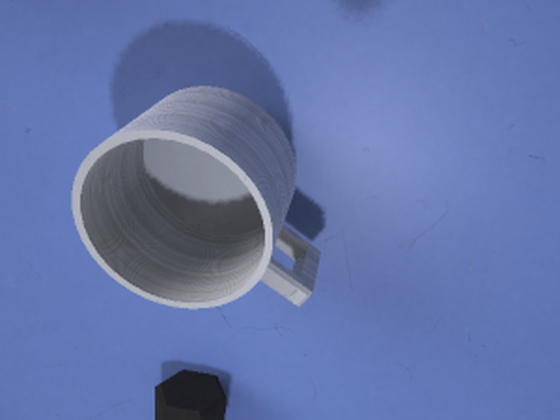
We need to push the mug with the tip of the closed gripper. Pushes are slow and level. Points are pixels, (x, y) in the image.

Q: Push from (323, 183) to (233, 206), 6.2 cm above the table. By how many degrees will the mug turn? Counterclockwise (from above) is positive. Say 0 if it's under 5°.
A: 0
